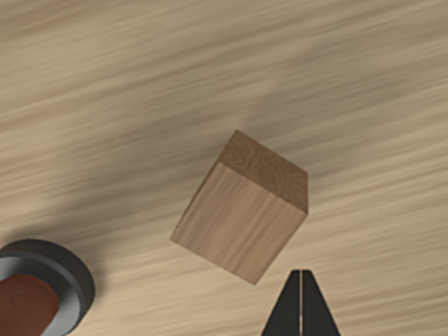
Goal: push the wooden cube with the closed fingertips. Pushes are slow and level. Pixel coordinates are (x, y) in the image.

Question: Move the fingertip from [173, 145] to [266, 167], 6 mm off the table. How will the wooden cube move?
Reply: It slides, and turns clockwise by about 50° (seen from above).
